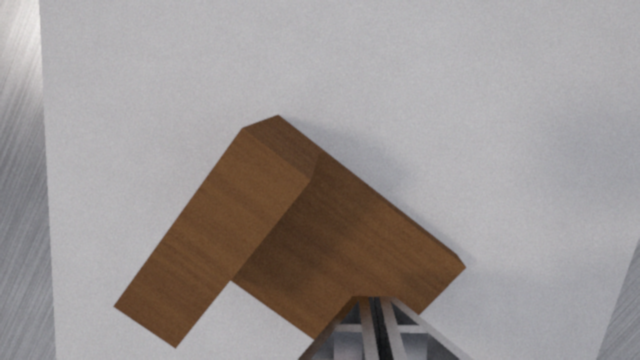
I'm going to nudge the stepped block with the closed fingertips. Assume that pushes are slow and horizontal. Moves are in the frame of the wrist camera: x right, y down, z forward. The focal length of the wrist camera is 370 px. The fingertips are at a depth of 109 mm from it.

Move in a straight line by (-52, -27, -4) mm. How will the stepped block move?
It slides along with almost no turn.
